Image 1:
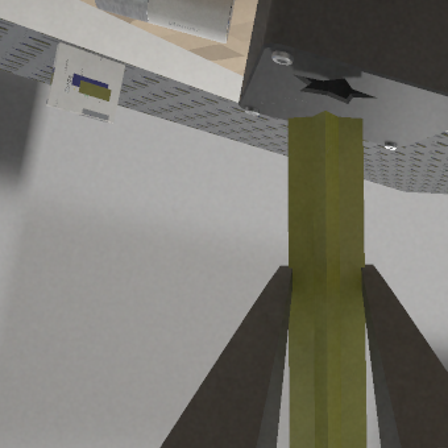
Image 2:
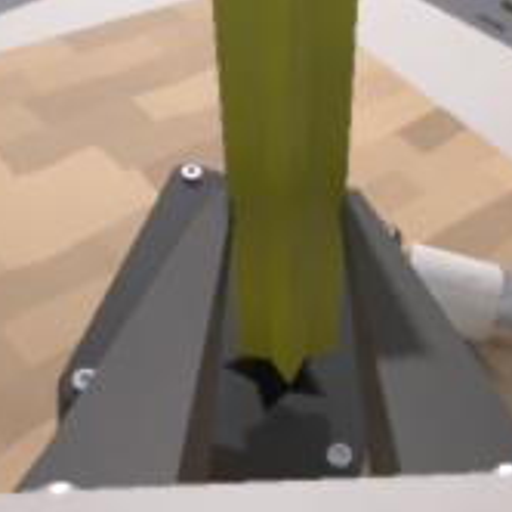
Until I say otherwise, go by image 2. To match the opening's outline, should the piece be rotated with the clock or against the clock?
with

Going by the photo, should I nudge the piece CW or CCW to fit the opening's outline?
Nudge it 15° CW.

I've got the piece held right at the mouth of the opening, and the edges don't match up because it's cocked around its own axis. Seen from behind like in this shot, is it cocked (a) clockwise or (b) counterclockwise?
b

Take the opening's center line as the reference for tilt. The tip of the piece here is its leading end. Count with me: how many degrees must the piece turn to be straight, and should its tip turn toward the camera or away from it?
5 degrees, toward the camera.

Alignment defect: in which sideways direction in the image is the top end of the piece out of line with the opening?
Left
